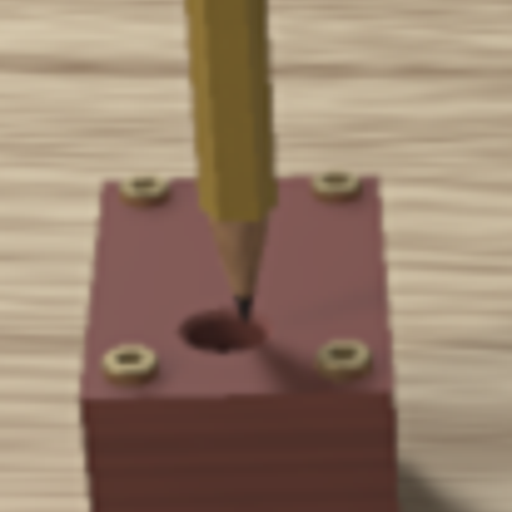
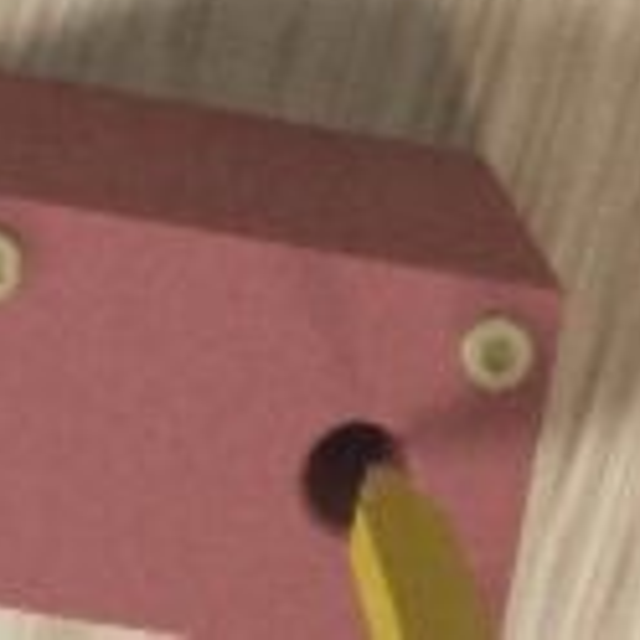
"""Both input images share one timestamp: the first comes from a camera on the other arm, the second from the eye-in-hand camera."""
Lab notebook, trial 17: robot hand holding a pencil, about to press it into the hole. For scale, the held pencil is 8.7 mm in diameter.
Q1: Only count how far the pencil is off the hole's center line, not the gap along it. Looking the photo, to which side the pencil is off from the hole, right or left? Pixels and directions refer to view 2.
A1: Right

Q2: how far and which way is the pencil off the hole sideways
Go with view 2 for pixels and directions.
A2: 2 mm right

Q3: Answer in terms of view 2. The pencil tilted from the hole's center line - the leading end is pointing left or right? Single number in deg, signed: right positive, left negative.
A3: 0

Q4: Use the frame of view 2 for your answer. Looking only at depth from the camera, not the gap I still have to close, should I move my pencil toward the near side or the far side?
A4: Toward the far side.

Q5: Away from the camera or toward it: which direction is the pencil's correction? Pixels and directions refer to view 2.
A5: Away from the camera.
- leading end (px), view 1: (245, 319)
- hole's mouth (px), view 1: (226, 330)
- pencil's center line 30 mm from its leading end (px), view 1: (230, 70)
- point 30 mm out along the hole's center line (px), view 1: (209, 82)
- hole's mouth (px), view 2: (359, 478)
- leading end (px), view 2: (374, 461)
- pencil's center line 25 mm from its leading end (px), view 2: (420, 597)
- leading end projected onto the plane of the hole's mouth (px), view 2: (372, 453)
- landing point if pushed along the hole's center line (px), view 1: (246, 332)
